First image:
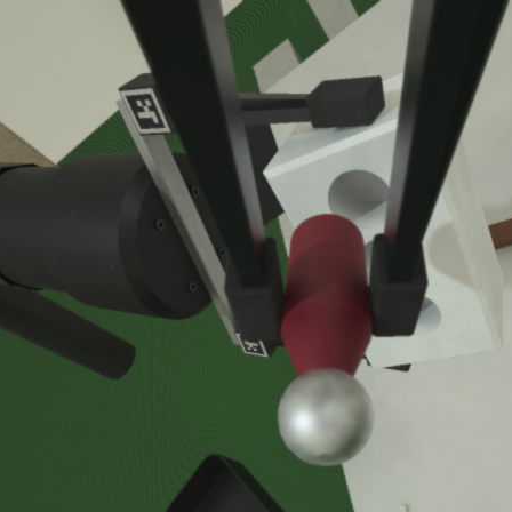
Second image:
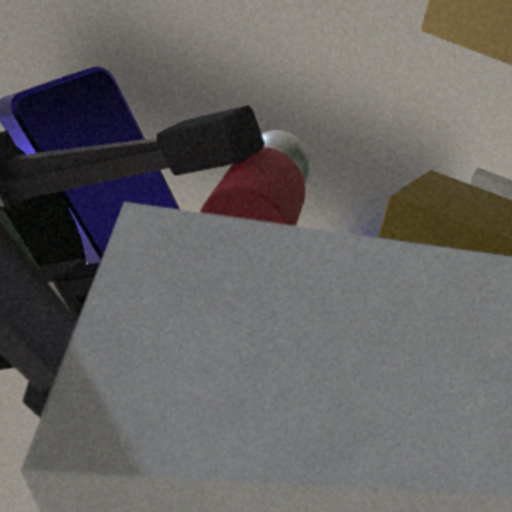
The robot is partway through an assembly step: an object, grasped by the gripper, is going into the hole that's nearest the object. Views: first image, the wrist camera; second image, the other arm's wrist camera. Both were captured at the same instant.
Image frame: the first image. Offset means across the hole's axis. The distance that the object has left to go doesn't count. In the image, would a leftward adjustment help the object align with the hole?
No

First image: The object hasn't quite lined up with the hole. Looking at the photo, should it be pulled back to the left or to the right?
It should be pulled back to the right.

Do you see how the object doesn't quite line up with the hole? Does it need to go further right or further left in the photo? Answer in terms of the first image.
It needs to go further right.

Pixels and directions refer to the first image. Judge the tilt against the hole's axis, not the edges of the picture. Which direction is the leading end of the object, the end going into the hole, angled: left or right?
left

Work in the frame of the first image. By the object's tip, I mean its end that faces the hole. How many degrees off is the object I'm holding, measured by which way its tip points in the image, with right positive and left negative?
-13°

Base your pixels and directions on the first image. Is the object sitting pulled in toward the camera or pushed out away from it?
Pulled in toward the camera, 4.8 mm.

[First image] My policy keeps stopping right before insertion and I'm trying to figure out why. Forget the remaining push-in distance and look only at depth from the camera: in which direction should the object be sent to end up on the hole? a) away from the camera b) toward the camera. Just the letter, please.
a

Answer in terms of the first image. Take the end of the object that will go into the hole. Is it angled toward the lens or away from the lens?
Away from the lens
